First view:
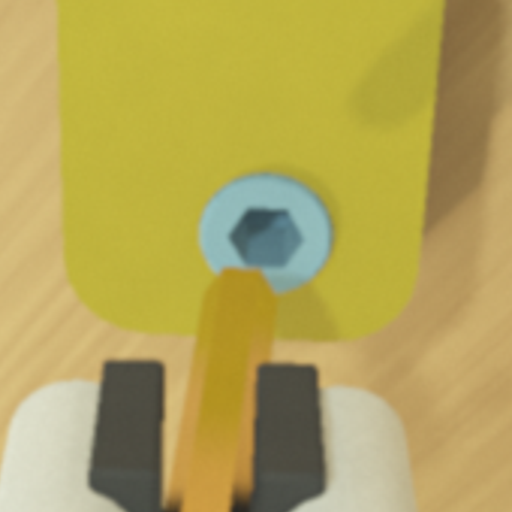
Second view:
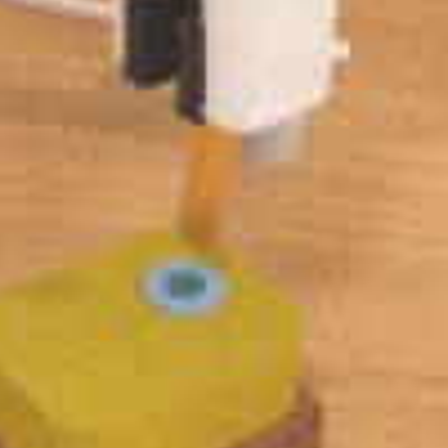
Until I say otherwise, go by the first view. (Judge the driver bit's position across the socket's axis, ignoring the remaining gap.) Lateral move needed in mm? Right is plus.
2.3 mm
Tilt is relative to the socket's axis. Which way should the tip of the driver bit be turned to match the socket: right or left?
Left
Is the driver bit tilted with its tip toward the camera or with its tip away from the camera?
It's tilted 2.2° with its tip toward the camera.
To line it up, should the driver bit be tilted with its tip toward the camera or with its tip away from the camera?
Tilt it 2.2° with its tip away from the camera.
